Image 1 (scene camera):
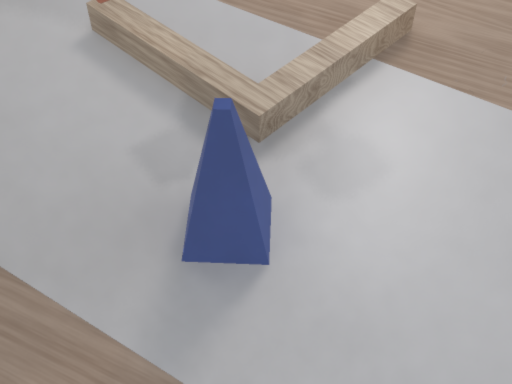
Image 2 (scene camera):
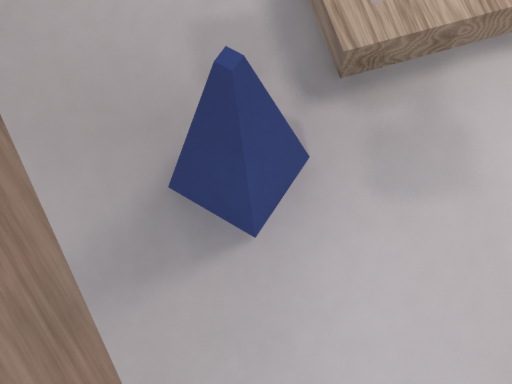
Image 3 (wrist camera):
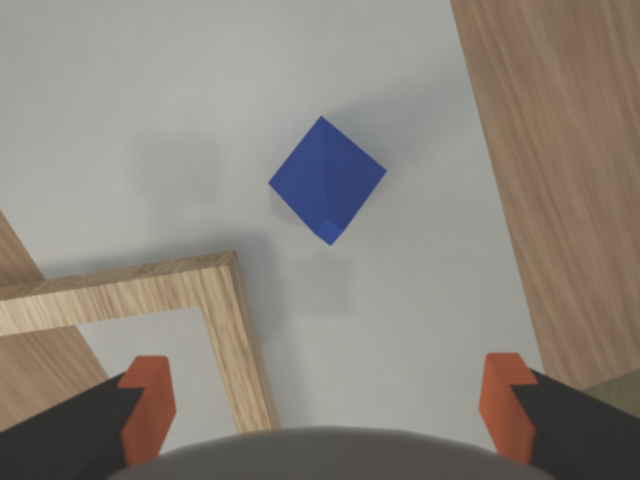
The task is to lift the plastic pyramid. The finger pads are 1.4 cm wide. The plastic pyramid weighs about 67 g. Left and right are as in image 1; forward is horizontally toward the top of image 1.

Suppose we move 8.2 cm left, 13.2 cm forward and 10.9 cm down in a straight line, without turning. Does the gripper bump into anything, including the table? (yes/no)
no
